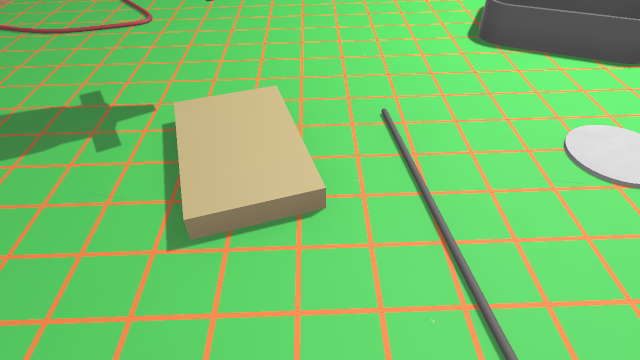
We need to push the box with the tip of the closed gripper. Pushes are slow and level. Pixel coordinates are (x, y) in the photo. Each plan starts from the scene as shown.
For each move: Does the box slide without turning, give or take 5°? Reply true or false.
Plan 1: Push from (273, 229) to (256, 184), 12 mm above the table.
true
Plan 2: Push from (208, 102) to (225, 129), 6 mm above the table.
true
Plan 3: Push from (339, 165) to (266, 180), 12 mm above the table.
false
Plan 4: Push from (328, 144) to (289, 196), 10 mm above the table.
false
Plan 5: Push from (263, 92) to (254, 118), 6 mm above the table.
true
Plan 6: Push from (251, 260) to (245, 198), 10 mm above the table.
true
